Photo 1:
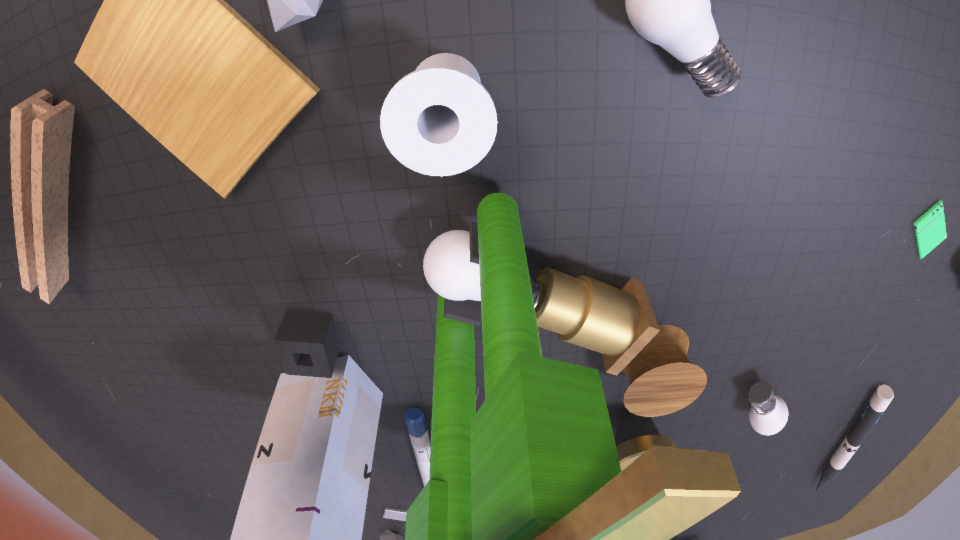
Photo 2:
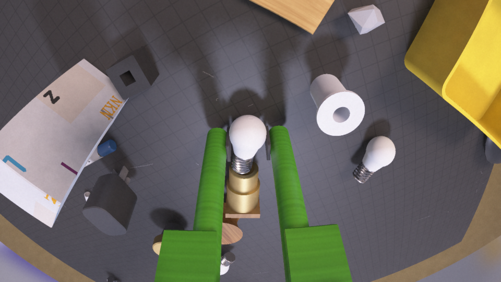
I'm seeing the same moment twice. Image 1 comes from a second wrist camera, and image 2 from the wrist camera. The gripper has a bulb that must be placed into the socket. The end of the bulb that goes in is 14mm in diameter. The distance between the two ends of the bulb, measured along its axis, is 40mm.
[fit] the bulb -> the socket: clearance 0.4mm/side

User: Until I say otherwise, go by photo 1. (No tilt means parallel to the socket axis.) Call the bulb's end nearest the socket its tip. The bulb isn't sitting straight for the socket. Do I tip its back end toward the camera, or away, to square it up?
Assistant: Away
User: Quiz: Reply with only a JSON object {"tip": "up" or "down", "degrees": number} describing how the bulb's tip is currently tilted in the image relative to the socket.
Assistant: {"tip": "down", "degrees": 5}
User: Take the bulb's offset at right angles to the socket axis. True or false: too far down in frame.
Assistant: True
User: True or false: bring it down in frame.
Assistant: False
